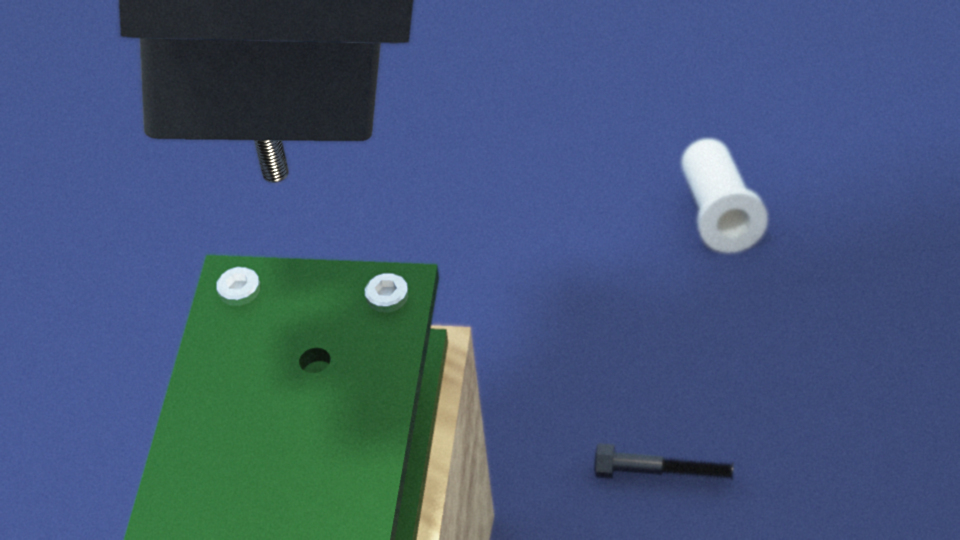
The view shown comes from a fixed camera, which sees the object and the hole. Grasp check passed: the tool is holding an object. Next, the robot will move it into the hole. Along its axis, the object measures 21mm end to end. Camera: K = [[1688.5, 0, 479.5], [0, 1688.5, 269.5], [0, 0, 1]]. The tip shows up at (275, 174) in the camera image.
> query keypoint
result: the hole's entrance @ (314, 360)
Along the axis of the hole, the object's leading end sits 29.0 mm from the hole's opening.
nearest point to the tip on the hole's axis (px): (274, 194)
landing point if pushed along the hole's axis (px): (315, 340)

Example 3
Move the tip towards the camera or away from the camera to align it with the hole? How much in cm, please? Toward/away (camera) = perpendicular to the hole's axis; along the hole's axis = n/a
towards, 0.29 cm

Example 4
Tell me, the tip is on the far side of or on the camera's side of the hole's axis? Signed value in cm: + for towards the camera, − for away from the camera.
-0.29

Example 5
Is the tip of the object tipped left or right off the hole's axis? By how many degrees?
0 deg

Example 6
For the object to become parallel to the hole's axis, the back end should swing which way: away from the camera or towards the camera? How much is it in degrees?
towards, 2 deg
